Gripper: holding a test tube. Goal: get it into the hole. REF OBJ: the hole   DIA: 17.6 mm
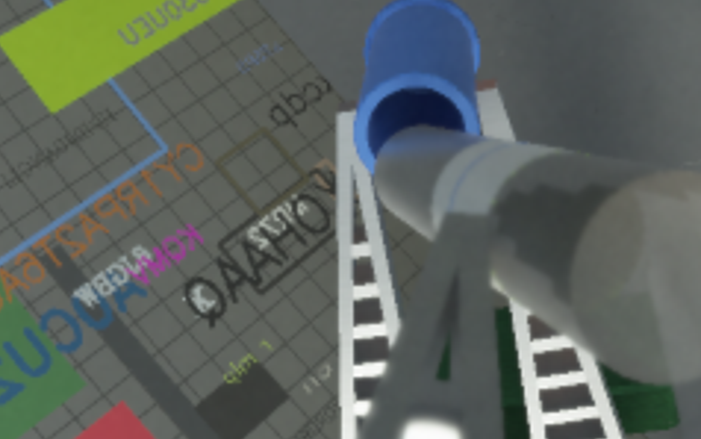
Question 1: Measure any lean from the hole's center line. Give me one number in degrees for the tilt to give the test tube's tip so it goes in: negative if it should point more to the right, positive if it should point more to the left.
-10°
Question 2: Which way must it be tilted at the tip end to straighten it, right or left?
right
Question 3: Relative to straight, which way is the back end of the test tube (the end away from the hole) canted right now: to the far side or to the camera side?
Camera side
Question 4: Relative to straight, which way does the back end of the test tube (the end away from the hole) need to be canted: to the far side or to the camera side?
Far side
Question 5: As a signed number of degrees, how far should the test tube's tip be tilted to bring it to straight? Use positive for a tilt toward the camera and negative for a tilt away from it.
+18°
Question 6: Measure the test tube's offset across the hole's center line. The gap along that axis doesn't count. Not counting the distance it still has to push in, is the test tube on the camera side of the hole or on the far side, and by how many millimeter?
On the far side, 2 mm.
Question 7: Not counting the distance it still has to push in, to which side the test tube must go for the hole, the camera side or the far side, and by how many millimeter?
To the camera side, 2 mm.
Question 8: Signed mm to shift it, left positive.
1 mm
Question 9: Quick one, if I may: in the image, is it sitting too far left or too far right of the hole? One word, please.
right
